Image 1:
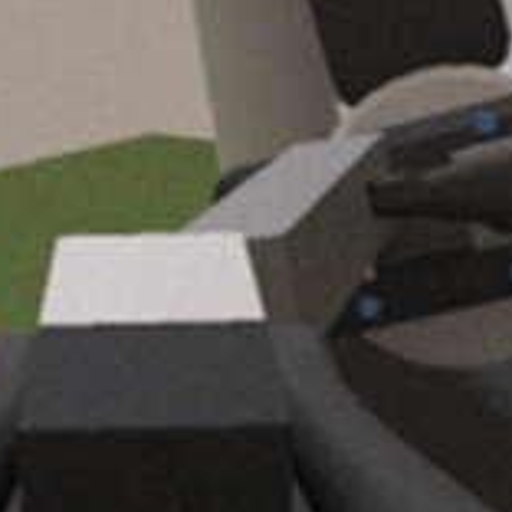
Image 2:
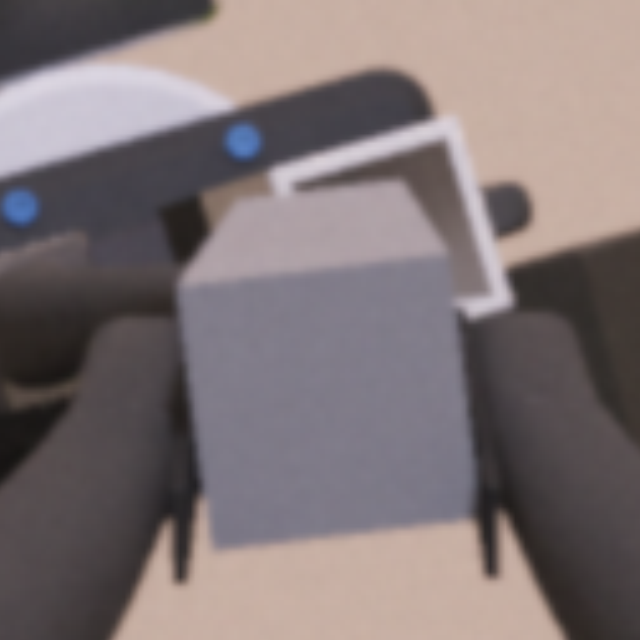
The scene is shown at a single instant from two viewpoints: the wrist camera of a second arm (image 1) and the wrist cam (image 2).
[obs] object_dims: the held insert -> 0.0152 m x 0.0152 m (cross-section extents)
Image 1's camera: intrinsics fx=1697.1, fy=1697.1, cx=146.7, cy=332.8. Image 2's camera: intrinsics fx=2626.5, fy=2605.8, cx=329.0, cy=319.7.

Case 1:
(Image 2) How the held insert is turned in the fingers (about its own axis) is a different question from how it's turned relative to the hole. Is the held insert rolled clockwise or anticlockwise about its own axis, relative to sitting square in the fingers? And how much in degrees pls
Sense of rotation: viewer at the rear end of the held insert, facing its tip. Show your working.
Across its tip, its midline runs from (247, 280) to (411, 260)
Square in the fingers, that would run from (247, 272) to (411, 269)
So it's rolled about 6° anticlockwise
=> 6 degrees anticlockwise

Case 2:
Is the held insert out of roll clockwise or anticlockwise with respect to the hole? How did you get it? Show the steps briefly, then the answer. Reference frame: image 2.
Across its tip, its midline runs from (247, 280) to (411, 260)
Matched to the hole, that would run from (250, 293) to (408, 247)
So it's rolled about 9° clockwise
=> clockwise

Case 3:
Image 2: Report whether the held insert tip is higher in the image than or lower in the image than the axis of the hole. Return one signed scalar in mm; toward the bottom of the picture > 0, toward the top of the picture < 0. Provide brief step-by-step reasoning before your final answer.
Tip at (329, 270), hole at (393, 239)
Gap along the axis ≈ 8.0 mm
Pushed straight in, it lands at (310, 273)
Its miss has a component of 34.4 px toward the bottom of the picture
Scale that way ≈ 10.35 px/mm
Offset = 34.4 / 10.35 = 3.3 mm
=> 3.3

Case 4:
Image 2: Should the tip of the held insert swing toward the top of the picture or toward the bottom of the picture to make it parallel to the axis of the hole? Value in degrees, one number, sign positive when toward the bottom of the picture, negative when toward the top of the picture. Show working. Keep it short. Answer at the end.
Tip at (329, 270)
50 mm back along its center line: (329, 322)
If it were straight, that would be at (484, 250)
The difference has a component of 72.6 px toward the bottom of the picture
At about 13.44 px/mm, that's 72.6 / 13.44 = 5.4 mm
Its rear end leans asin(5.4 / 50) = 6° that way, so its tip points toward the top of the picture
=> 6

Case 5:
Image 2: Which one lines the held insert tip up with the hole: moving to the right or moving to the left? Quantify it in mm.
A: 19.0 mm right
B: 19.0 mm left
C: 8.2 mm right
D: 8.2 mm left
C

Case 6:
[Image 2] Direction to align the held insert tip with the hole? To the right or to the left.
right

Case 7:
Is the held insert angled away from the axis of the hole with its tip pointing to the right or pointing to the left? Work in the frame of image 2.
right

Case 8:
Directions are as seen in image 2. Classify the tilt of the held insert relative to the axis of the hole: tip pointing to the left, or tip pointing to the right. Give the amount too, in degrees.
13 degrees right
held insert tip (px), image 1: (229, 308)
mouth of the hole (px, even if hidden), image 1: (152, 322)
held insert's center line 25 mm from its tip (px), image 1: (268, 266)
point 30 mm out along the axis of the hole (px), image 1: (150, 260)
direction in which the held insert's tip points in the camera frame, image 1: [-0.25, 0.23, -0.94]
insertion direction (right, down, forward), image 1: [0.00, 0.27, -0.96]
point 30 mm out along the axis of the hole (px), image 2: (482, 225)
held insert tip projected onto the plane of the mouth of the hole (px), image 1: (232, 327)

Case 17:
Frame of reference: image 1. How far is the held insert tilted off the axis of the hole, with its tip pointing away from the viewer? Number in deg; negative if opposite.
-3

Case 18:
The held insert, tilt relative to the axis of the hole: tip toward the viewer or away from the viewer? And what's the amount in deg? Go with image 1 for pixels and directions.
3 degrees toward
